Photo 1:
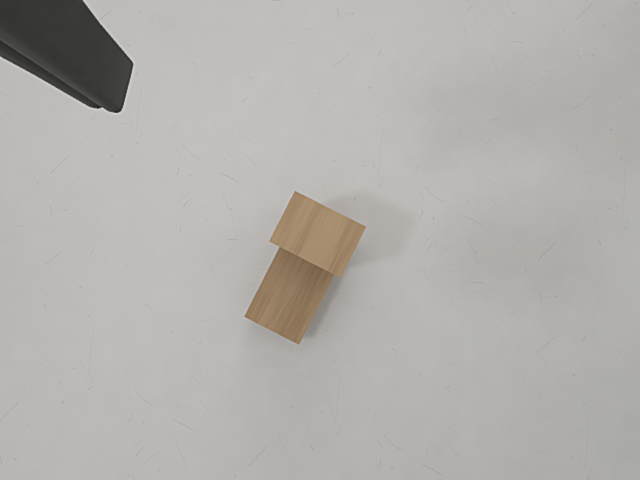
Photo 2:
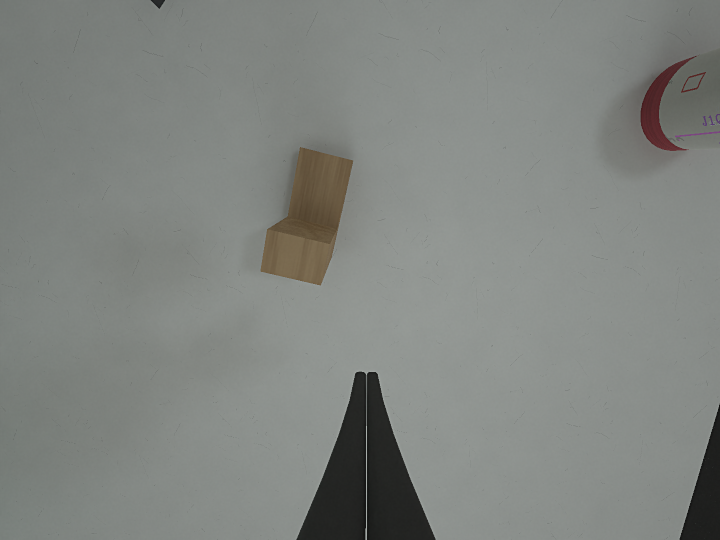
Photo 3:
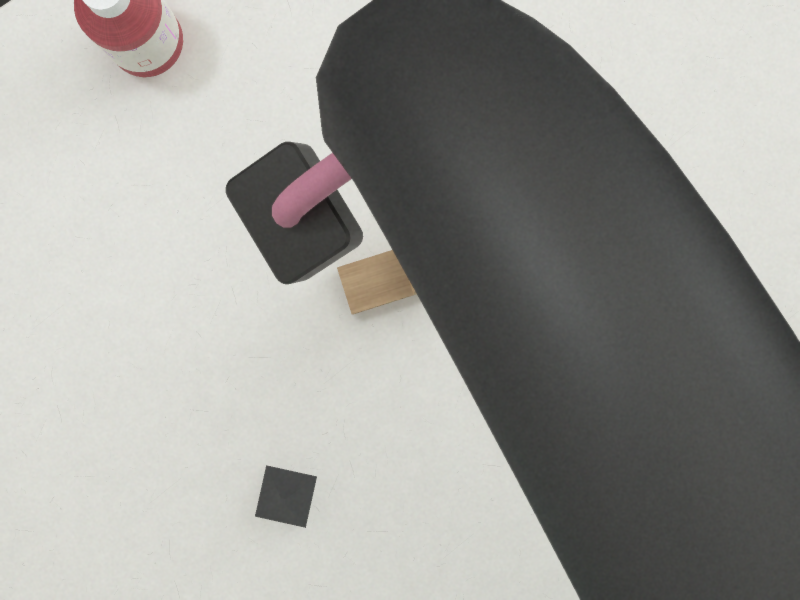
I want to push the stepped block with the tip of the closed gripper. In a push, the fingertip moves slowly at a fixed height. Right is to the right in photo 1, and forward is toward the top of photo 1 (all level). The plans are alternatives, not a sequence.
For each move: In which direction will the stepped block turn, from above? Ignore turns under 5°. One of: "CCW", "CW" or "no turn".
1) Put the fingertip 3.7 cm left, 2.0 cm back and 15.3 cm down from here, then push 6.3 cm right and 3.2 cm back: CCW
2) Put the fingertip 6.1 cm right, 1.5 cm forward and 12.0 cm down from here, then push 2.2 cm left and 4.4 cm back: CW
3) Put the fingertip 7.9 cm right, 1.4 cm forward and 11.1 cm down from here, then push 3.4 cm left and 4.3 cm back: CW
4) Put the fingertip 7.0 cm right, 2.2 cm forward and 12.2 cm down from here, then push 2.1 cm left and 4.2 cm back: CW
